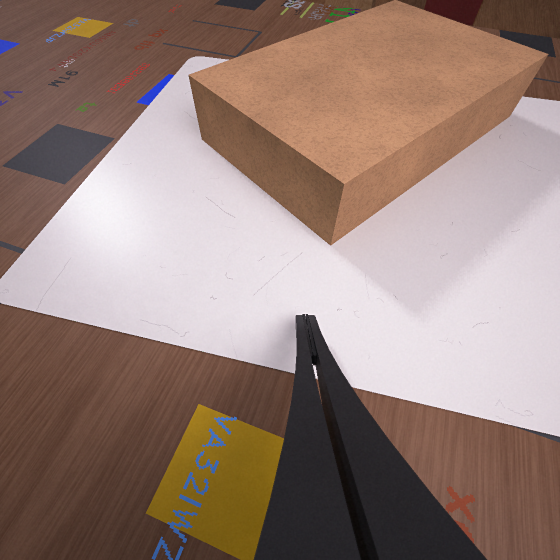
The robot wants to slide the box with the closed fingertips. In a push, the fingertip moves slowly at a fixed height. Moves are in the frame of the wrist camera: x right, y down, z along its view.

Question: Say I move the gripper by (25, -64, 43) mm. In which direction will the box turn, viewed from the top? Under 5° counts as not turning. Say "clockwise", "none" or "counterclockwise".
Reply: none

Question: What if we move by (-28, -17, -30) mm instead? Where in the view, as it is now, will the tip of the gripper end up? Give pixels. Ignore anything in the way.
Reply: (237, 283)

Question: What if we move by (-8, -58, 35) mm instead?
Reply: (287, 209)

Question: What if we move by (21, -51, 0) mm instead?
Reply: (350, 208)
